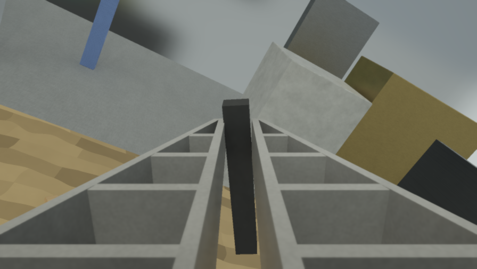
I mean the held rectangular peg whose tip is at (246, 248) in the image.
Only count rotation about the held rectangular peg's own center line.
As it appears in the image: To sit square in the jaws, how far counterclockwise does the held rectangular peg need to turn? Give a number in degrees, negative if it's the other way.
2
